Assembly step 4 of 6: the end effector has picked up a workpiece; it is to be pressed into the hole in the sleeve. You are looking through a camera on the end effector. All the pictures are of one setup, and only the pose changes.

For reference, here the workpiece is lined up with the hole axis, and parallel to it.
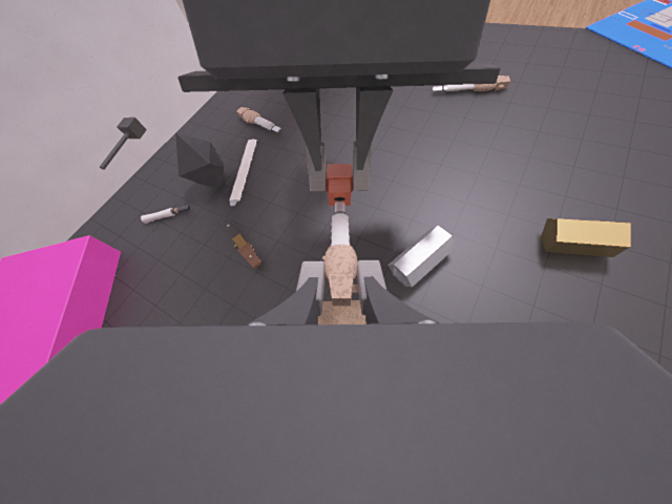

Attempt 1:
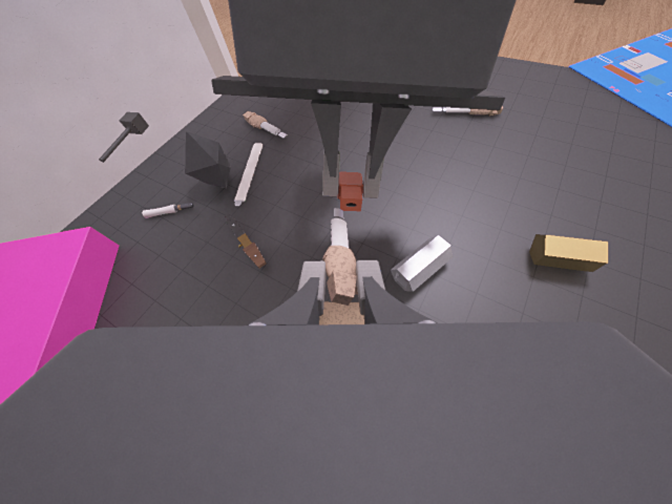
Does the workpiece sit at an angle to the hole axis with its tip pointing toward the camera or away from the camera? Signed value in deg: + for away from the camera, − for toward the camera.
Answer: +3.5

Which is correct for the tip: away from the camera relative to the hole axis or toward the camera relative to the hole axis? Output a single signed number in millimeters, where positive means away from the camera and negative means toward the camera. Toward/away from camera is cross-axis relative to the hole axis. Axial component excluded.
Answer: -3.5
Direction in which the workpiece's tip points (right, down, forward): [-0.02, -0.66, 0.75]
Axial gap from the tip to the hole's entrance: 9.0 mm

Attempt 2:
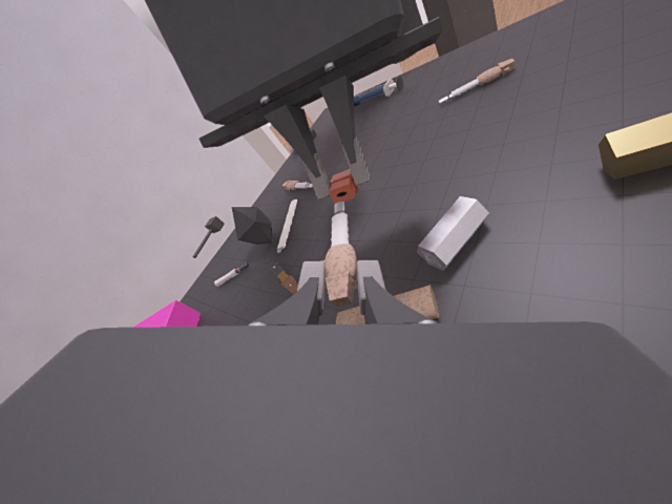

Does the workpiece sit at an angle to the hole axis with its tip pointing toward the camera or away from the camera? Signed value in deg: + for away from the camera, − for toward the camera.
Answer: -13.5

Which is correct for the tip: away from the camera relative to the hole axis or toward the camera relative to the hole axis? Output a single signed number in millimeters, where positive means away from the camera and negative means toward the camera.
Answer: +1.1
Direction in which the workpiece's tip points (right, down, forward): [0.00, -0.73, 0.69]
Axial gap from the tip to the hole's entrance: 10.7 mm

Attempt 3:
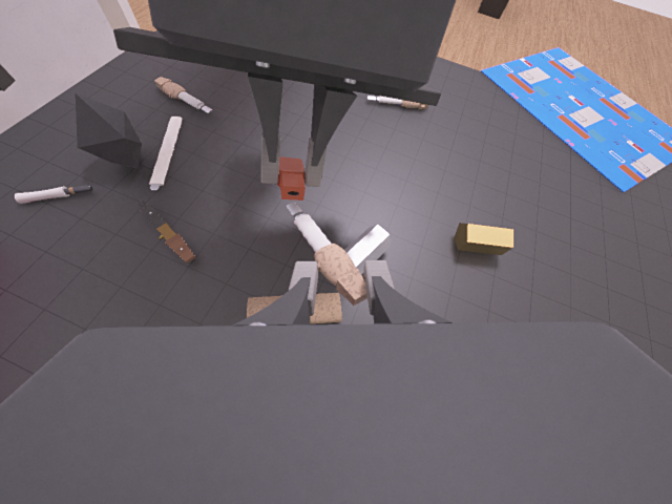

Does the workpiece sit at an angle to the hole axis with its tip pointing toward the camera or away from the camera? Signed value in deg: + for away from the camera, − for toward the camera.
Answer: -4.3

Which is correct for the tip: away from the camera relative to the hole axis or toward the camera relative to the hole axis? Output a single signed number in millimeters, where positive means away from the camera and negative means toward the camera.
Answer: -2.7
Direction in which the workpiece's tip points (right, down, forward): [-0.53, -0.68, 0.50]
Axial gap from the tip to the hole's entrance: 12.4 mm

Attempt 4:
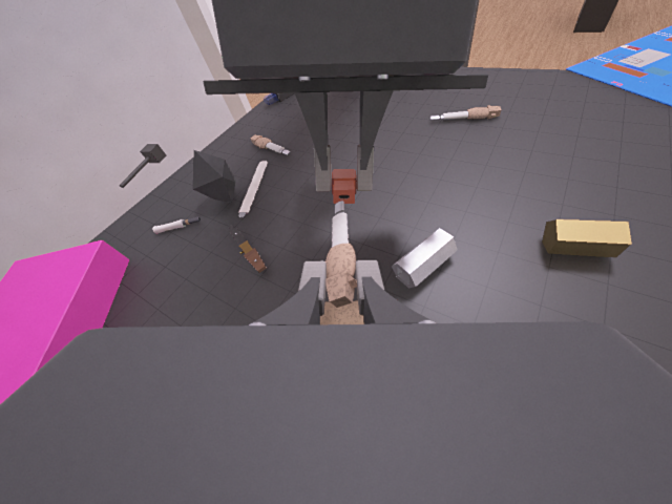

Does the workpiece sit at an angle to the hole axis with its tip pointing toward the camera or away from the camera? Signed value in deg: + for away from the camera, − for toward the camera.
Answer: -8.7

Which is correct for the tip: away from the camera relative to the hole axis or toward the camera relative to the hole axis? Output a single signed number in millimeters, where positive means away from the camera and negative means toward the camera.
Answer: -1.9
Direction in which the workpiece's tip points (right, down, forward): [0.00, -0.73, 0.69]
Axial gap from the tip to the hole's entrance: 11.4 mm

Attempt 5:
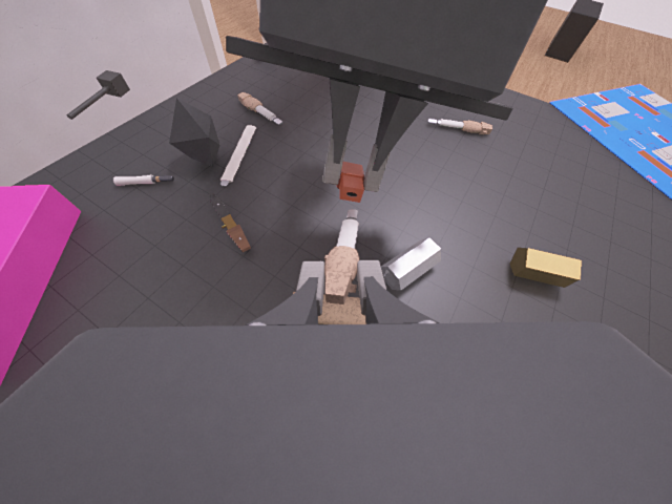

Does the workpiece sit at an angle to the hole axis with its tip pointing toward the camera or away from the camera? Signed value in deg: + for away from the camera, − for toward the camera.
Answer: +3.6

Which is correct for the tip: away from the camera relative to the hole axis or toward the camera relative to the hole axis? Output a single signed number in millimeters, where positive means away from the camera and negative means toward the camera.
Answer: +3.3
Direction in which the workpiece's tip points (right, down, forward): [0.16, -0.65, 0.74]
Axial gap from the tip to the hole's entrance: 10.6 mm

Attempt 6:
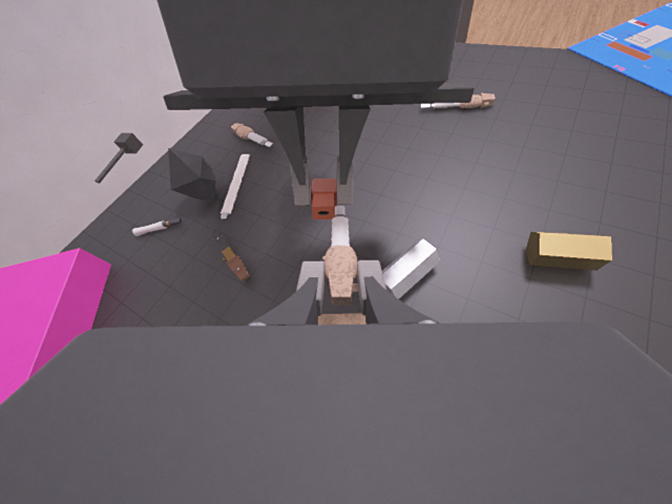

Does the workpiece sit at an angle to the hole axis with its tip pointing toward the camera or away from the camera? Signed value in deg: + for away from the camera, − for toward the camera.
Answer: +0.5

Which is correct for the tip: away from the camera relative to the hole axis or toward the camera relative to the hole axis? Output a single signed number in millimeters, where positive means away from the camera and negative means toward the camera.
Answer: -4.3
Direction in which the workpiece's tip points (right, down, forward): [0.00, -0.69, 0.72]
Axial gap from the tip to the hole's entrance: 0.2 mm

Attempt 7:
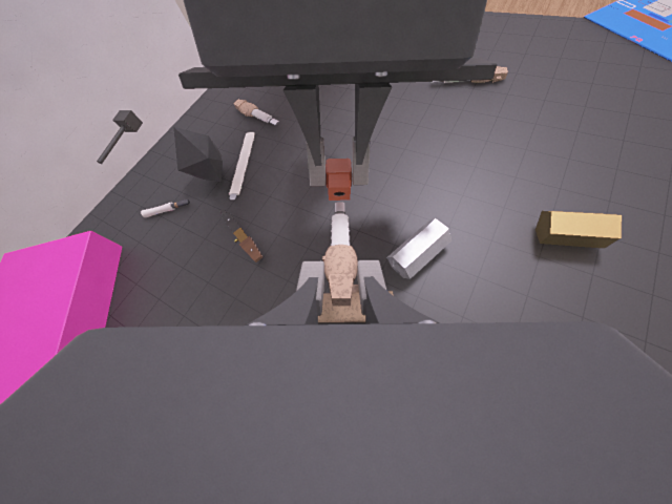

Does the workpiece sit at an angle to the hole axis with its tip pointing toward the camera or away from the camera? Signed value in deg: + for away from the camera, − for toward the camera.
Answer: +1.9

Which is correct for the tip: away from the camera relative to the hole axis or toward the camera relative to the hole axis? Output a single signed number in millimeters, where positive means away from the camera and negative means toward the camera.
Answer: 0.0
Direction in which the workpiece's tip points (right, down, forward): [0.00, -0.73, 0.69]
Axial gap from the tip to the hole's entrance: 8.1 mm
